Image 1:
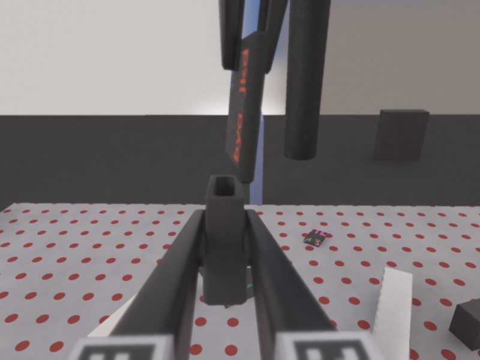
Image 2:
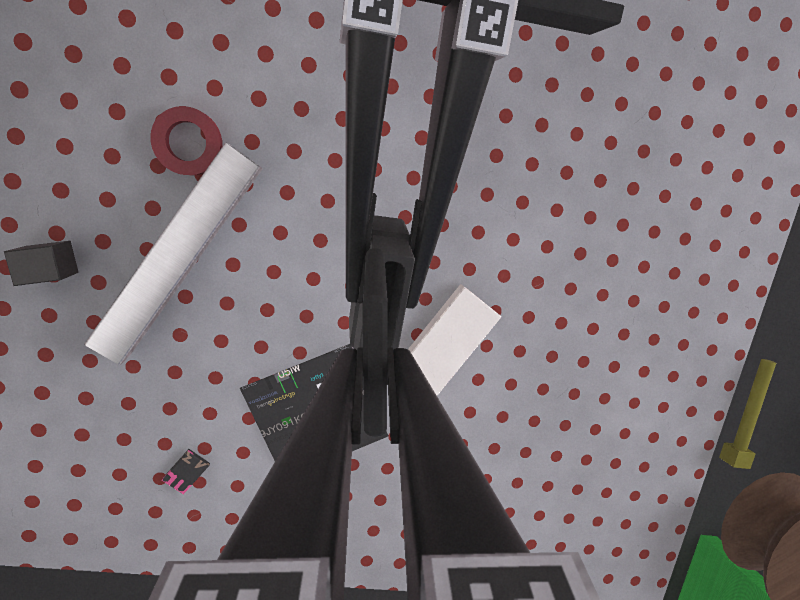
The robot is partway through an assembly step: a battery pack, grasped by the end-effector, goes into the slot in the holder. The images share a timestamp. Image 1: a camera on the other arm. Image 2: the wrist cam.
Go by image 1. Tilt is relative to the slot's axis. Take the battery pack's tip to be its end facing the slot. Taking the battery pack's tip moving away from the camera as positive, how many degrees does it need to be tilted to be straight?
-5°
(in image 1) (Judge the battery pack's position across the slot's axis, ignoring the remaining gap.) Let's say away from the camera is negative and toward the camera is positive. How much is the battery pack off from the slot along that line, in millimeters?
+8 mm
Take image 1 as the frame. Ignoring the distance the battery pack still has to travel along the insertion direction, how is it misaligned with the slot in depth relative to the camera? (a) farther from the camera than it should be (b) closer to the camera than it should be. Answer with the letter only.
b
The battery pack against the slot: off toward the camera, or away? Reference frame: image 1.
toward the camera
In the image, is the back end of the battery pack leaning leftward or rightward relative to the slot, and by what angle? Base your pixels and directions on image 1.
Rightward, 5°
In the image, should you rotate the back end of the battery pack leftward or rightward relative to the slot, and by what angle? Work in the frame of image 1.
Leftward, 5°
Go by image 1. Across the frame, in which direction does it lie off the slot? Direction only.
right
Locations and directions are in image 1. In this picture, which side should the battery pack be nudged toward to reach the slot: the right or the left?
It should be nudged toward the left.
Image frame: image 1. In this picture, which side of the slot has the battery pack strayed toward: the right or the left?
It has strayed toward the right.
